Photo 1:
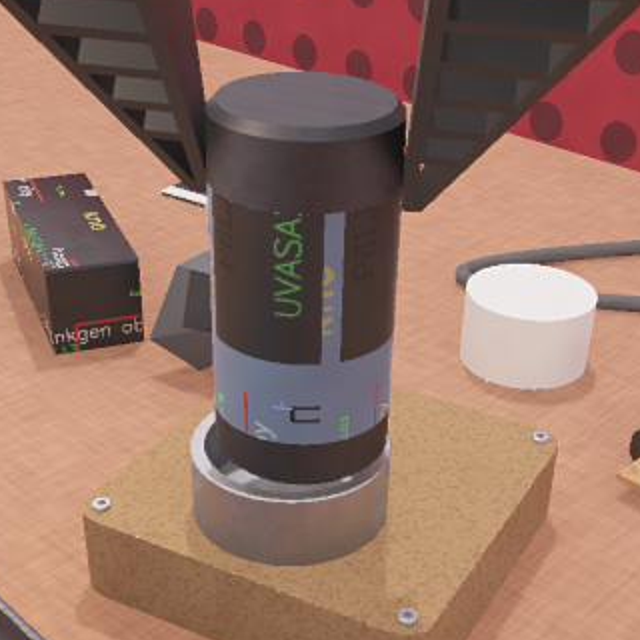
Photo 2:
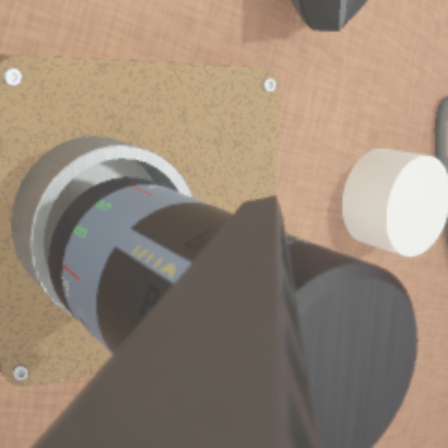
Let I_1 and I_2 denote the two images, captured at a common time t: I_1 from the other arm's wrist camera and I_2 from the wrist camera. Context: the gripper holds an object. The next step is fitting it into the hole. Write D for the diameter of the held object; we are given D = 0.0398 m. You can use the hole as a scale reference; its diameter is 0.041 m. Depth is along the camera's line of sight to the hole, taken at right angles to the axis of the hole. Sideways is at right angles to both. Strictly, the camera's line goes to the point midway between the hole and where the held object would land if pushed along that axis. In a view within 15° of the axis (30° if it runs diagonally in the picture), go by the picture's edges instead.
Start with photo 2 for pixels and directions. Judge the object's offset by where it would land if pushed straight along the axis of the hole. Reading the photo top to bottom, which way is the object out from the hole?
Toward the bottom
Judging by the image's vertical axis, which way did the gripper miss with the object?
Down
